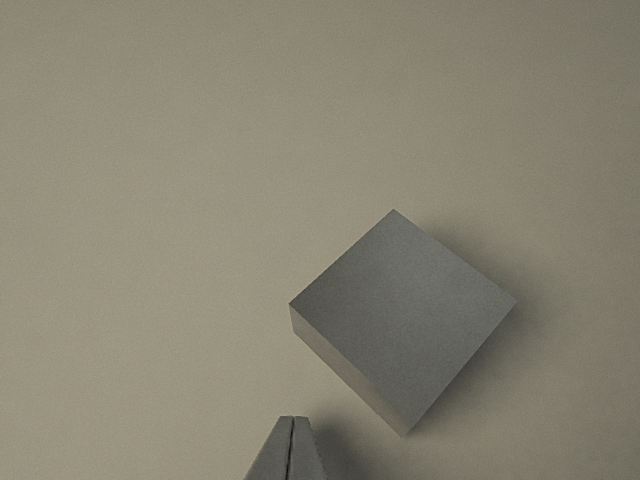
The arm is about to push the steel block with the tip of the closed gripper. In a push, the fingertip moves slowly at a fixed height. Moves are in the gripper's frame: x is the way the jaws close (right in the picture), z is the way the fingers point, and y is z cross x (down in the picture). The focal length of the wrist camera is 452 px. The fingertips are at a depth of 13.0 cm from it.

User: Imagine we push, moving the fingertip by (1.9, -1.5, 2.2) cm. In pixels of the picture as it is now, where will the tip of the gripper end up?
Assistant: (357, 339)

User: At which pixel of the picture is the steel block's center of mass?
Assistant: (397, 317)

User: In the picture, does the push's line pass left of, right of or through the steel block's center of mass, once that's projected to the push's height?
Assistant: Left of it

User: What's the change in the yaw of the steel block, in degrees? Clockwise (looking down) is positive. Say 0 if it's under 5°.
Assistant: 6

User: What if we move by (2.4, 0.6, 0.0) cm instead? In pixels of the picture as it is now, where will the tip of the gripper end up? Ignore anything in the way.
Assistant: (374, 444)

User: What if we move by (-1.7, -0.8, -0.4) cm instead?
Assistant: (230, 412)
